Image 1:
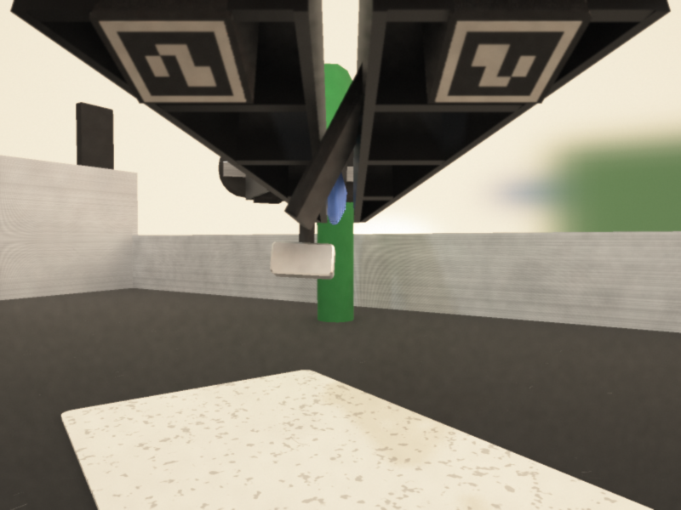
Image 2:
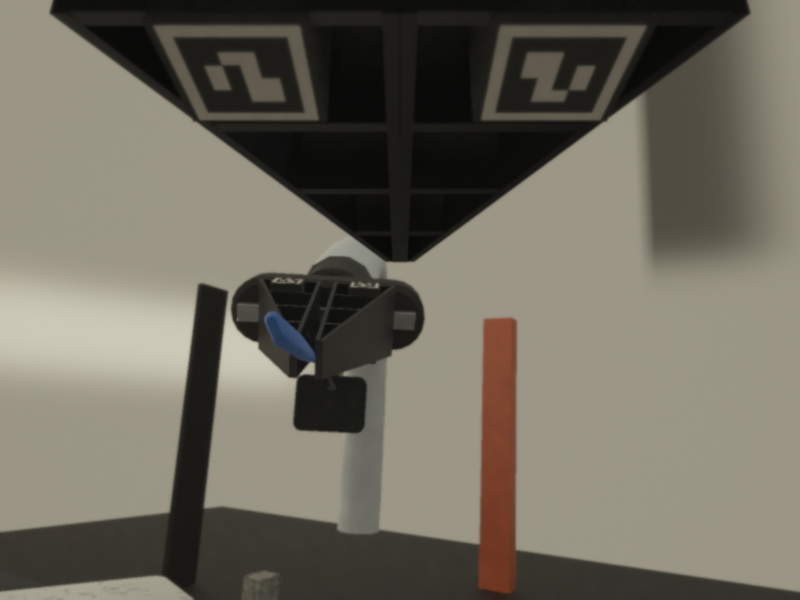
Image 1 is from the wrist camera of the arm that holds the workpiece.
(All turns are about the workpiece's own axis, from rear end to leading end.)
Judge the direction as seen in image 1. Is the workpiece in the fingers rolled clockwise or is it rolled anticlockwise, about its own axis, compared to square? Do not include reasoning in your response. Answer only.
Clockwise

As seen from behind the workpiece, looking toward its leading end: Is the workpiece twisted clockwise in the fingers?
Yes

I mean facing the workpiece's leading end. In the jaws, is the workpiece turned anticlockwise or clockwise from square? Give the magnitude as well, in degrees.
Anticlockwise, 28 deg

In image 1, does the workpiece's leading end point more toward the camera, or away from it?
Away
